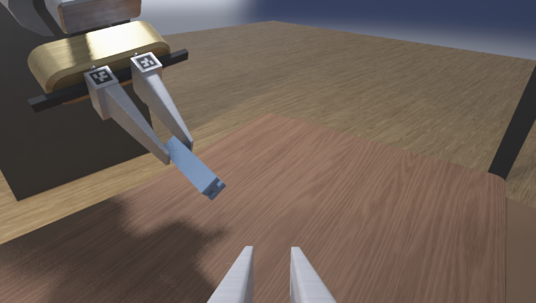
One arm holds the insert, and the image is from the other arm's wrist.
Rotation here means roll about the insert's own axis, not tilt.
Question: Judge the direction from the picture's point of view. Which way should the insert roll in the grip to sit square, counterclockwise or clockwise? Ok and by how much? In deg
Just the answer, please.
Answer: 27° clockwise
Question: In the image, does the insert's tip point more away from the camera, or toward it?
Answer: Toward
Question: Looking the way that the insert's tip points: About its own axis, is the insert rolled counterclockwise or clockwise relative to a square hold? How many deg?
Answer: 27° clockwise
